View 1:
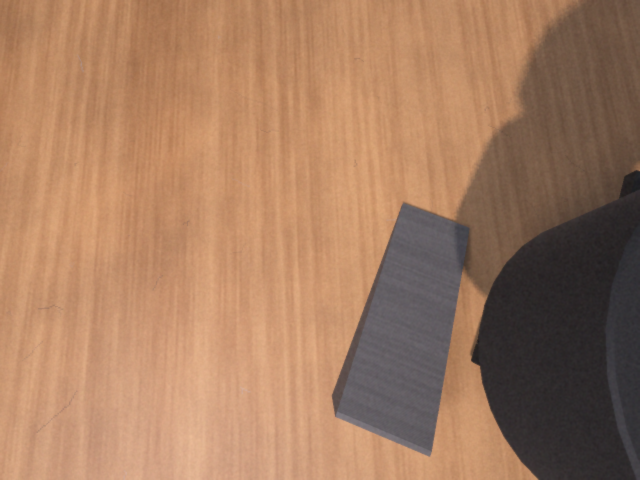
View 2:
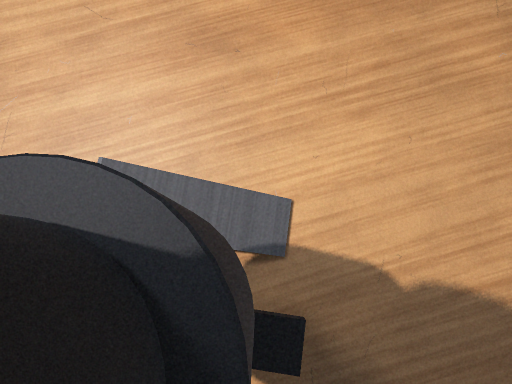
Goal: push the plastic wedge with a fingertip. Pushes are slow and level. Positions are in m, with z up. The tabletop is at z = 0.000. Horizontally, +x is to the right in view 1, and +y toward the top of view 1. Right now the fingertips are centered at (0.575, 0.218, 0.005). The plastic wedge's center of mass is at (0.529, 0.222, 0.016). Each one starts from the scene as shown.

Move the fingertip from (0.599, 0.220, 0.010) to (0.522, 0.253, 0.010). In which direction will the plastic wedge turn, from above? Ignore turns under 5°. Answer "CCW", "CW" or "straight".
CCW

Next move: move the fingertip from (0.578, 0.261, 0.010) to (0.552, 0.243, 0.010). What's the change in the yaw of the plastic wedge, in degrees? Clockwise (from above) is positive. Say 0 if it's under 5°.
-13

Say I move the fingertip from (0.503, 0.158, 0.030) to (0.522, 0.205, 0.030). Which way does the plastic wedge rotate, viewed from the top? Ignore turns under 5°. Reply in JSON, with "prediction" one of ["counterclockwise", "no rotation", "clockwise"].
{"prediction": "no rotation"}

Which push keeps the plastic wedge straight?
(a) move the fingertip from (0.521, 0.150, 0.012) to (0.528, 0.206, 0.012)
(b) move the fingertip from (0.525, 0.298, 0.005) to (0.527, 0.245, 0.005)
(a)

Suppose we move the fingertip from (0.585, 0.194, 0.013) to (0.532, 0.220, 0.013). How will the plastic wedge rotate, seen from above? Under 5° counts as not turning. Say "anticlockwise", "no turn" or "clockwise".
no turn

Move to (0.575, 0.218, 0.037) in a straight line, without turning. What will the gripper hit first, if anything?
Nothing

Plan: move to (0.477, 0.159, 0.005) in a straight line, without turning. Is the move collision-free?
No

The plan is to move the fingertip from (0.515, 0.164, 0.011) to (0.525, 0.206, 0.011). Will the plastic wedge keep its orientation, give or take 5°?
Yes.
